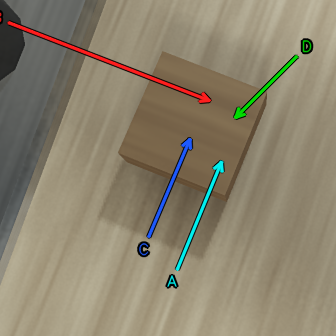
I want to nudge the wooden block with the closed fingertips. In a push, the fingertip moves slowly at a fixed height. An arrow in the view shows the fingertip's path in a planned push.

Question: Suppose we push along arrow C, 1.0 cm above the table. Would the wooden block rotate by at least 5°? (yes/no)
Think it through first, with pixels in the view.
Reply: The push goes from [148, 236] to [189, 139].
In the view, it goes mostly up.
The center of mass is at [195, 127].
The push's line passes through the center of mass.
Pushing up, through the center of mass, slides it with almost no turn.
Answer: no
